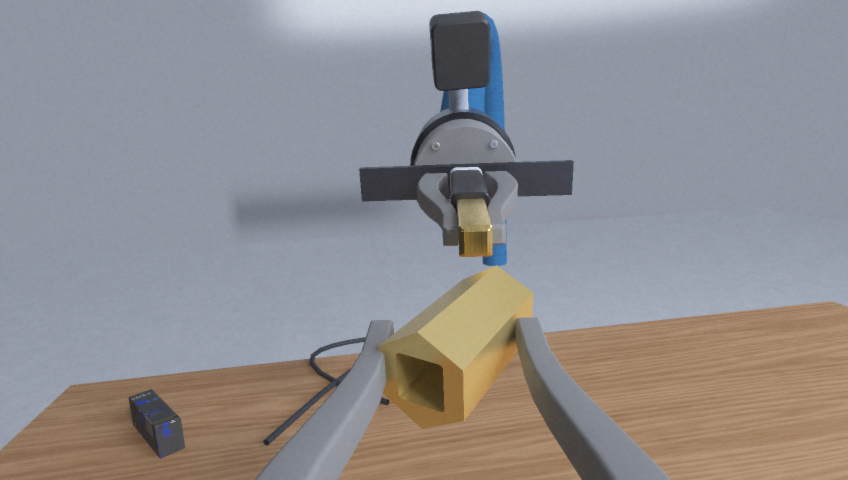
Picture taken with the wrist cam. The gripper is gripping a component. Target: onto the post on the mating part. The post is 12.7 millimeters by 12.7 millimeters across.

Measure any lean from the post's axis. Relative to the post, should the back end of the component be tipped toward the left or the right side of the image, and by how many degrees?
Toward the right side, 28 degrees

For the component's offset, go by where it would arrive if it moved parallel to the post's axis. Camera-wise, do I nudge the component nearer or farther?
nearer

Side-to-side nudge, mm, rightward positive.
-3.1 mm
